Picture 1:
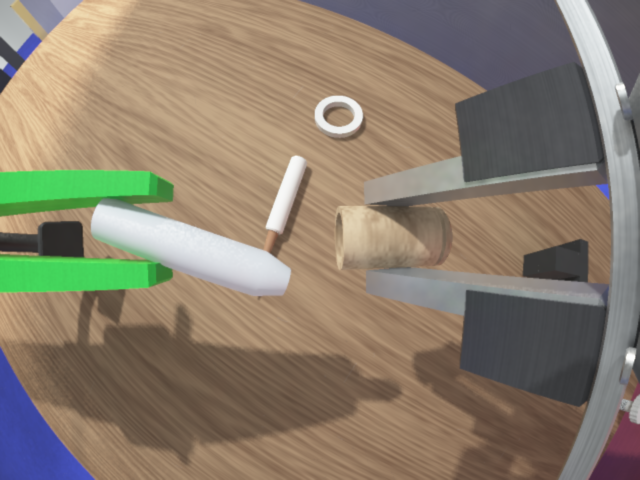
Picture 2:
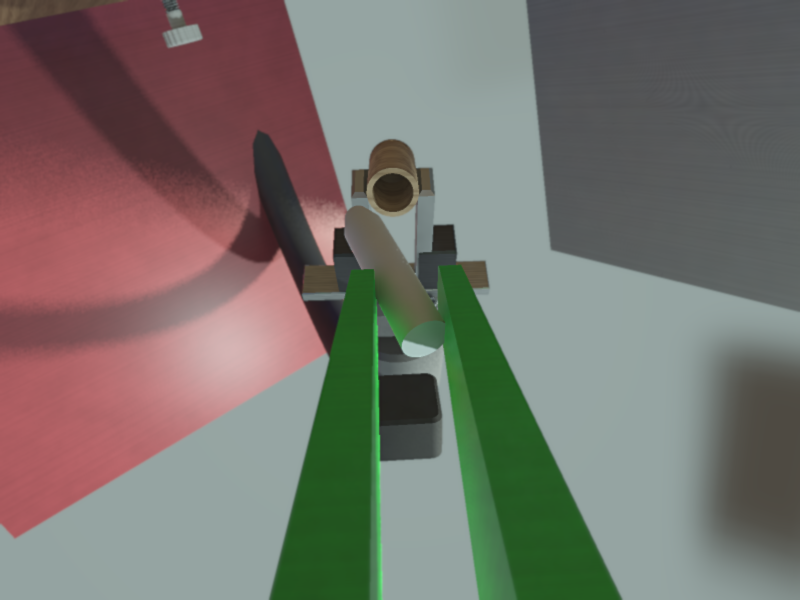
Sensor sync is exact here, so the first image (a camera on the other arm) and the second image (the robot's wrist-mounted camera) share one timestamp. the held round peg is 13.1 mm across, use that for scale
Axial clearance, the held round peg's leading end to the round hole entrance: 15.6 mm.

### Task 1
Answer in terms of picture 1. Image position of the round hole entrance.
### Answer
[339, 237]

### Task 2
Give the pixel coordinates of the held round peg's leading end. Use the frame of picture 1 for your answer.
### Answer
[285, 281]

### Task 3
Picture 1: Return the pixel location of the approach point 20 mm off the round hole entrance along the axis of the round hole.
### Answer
[269, 239]

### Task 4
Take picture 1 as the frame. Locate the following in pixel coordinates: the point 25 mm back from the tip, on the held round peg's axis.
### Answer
[202, 254]

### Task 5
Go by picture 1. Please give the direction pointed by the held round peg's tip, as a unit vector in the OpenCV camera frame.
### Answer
[0.92, 0.32, 0.25]

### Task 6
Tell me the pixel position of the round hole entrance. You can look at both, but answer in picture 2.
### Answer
[392, 193]

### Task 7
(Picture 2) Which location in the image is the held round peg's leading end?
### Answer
[356, 215]

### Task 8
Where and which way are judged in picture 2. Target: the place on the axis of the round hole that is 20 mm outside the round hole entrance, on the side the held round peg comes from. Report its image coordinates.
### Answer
[393, 218]

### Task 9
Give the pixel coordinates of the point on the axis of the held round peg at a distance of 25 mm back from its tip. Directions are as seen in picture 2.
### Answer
[381, 261]

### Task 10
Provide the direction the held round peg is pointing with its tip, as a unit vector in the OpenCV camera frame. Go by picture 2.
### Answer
[-0.36, -0.65, 0.67]

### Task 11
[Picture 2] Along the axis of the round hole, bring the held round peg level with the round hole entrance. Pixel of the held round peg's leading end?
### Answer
[358, 196]

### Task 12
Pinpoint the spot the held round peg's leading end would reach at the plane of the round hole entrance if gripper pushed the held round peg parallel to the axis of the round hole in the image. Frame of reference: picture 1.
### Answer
[340, 280]

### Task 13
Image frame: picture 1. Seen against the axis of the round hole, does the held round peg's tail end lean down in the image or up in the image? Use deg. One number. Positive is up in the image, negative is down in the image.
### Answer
19

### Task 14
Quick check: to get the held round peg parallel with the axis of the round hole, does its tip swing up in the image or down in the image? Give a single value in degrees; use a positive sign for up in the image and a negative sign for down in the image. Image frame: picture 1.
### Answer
19

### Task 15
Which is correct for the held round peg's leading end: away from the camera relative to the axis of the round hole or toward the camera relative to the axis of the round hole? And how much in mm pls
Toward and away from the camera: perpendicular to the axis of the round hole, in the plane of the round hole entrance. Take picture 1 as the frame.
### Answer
toward, 0.1 mm

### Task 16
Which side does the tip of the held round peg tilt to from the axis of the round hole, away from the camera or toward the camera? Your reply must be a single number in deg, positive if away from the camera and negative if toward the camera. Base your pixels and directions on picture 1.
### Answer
11

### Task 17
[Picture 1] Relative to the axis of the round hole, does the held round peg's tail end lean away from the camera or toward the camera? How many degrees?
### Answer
toward, 11°

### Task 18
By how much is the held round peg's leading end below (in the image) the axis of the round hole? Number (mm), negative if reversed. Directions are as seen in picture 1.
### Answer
12.3

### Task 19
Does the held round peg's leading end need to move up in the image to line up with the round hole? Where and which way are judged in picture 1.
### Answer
yes

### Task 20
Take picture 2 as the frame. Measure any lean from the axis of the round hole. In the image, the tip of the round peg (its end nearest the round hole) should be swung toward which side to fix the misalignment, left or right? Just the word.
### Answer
right
